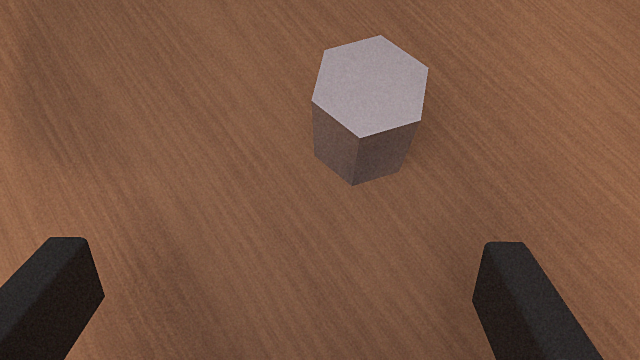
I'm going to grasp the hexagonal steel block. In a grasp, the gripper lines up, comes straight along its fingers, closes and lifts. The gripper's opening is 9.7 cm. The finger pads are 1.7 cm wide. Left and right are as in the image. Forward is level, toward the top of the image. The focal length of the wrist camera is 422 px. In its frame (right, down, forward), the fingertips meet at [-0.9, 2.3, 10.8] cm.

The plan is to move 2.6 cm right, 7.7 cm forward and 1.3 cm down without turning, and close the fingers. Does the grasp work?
Yes.

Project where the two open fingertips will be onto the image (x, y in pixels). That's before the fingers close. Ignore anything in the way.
[230, 54] and [508, 55]

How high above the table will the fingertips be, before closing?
3.0 cm

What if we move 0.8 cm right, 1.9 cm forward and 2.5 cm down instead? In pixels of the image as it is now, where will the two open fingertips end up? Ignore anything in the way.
[170, 224] and [468, 227]

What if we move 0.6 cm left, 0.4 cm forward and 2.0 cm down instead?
[115, 266] and [434, 270]
